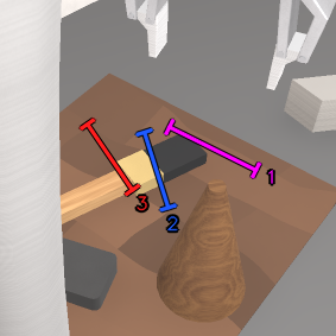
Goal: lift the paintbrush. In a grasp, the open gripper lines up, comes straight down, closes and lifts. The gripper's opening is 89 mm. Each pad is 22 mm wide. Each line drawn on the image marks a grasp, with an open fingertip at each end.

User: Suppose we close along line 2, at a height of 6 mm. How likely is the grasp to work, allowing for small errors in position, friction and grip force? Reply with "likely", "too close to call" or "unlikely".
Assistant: likely
